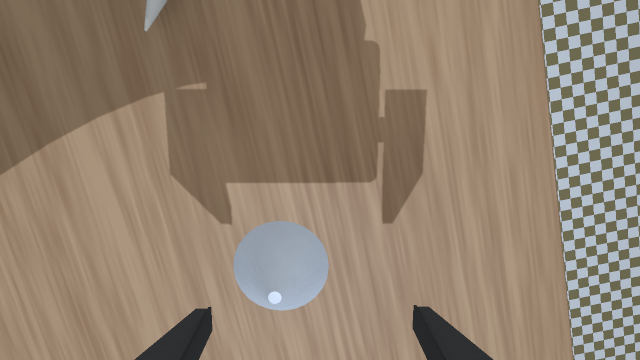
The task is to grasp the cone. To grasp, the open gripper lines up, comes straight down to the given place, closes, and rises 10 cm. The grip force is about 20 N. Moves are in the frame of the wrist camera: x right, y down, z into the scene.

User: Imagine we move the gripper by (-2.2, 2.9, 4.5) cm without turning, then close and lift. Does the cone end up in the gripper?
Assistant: No.

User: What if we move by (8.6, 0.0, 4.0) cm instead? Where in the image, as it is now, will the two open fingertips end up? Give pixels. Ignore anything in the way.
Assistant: (398, 289) and (556, 288)

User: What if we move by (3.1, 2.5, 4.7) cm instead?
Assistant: (293, 331) and (446, 329)

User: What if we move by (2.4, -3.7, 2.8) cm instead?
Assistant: (278, 220) and (447, 220)

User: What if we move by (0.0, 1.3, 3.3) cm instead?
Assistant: (231, 320) and (396, 318)
